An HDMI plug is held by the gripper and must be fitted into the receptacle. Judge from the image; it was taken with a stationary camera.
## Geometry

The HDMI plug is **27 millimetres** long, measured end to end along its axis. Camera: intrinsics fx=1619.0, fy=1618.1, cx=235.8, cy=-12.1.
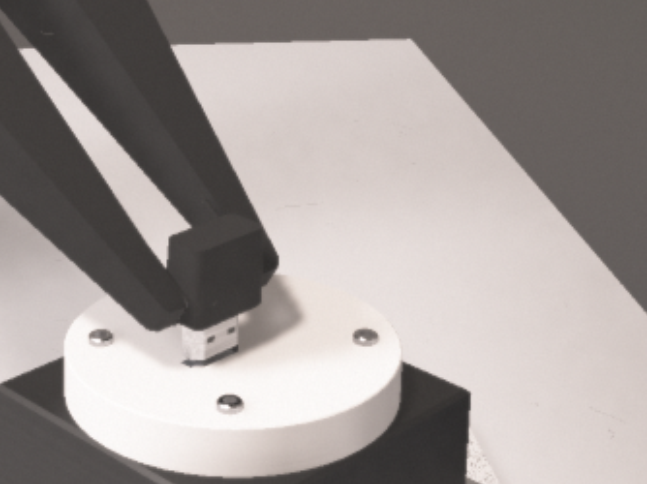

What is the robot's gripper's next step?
It's lined up and straight, so guide it straight in.
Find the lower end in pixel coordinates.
(213, 349)
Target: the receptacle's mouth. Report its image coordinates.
(213, 355)
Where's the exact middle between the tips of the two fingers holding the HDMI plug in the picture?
(219, 298)
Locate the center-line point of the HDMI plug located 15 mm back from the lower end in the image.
(214, 284)
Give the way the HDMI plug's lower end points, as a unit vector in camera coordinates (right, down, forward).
[-0.02, 0.96, 0.26]
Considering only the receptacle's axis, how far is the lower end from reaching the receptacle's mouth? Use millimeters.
1.3 mm
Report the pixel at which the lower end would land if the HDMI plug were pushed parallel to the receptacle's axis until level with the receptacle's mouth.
(213, 355)
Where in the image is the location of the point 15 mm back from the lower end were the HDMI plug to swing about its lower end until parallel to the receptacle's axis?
(214, 284)
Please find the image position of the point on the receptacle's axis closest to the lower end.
(213, 349)
